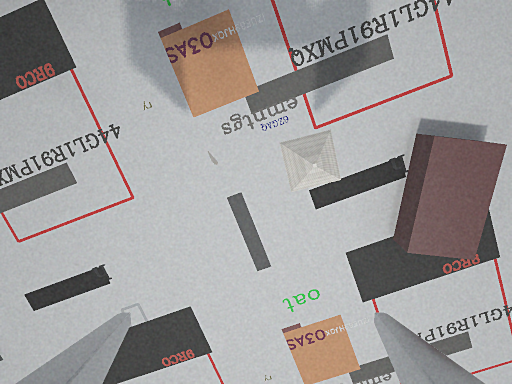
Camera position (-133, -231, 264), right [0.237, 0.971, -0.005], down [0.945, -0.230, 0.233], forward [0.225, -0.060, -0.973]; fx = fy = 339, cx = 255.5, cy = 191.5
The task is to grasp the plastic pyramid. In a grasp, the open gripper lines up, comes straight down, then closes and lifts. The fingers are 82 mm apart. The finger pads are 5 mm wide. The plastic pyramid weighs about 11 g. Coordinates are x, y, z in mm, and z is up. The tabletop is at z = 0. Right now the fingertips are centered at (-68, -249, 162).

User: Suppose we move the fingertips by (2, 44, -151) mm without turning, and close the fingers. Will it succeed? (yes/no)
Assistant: no

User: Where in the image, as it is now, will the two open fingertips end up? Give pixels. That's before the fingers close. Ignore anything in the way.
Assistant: (258, 190) and (366, 190)

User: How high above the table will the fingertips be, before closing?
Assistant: 11 mm

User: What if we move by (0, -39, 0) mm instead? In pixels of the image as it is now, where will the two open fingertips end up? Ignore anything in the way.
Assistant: (22, 341) and (260, 341)

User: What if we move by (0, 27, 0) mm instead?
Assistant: (206, 301) and (453, 300)

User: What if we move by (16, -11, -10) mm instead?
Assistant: (126, 345) and (343, 345)

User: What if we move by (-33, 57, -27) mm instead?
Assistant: (270, 169) and (486, 169)

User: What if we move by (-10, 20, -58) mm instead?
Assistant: (205, 222) and (371, 221)

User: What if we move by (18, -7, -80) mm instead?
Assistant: (178, 264) and (320, 264)

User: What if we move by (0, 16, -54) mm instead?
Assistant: (201, 245) and (369, 245)
